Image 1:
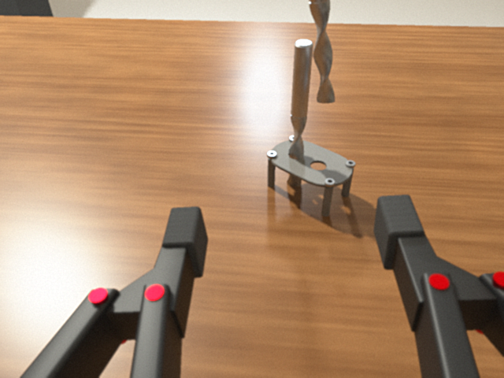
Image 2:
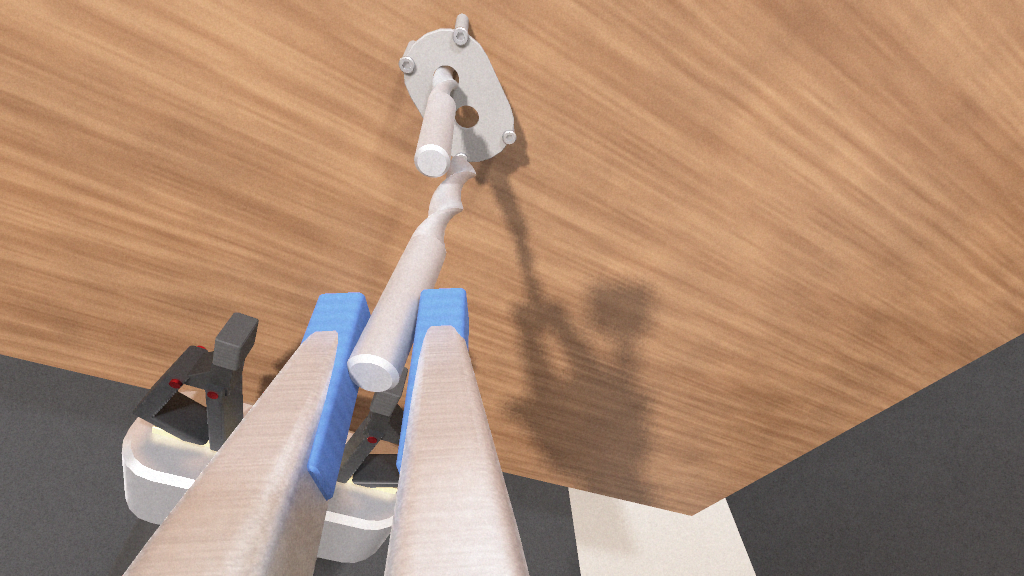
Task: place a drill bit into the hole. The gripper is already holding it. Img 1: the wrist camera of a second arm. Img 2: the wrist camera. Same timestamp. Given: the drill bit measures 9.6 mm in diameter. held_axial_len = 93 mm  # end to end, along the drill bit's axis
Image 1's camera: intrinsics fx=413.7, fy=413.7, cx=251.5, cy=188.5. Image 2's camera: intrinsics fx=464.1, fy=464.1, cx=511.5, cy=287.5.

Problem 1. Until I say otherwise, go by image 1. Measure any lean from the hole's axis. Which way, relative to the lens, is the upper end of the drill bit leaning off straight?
Toward the lens
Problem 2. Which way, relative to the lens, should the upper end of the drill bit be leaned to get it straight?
Away from the lens
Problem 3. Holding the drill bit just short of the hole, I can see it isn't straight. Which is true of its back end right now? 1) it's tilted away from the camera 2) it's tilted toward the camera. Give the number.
2
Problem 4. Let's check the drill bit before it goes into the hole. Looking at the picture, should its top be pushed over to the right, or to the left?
Right
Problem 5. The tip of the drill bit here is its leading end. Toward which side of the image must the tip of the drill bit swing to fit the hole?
Left
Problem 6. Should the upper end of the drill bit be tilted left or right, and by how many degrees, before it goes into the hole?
Right, 9.1 degrees
